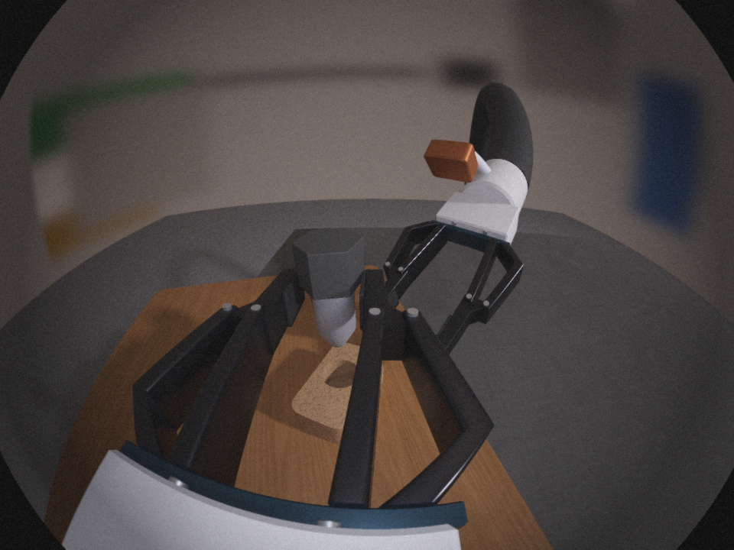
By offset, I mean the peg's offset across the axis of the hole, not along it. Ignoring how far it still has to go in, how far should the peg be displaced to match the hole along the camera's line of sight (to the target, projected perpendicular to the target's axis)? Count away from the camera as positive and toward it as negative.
-3.7 mm
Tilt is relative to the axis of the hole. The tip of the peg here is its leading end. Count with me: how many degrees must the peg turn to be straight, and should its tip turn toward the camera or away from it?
4 degrees, toward the camera.
